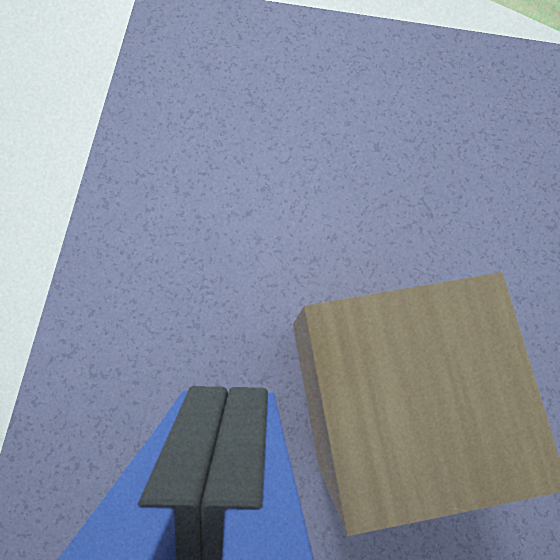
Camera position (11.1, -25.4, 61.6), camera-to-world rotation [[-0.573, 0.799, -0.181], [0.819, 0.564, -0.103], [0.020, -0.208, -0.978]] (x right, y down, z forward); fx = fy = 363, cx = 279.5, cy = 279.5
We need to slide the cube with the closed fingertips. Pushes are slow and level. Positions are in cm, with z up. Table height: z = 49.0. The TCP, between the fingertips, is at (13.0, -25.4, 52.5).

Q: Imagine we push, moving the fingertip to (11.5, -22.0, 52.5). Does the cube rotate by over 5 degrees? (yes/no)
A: yes

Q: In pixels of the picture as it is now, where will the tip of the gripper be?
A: (383, 458)

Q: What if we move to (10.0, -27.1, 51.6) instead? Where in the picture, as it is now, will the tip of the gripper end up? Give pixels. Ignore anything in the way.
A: (246, 290)
